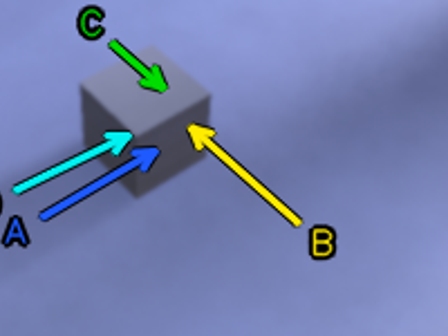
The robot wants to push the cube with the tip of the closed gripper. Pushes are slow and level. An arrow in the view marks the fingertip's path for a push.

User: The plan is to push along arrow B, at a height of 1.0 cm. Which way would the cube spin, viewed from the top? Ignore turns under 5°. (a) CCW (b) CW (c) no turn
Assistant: a
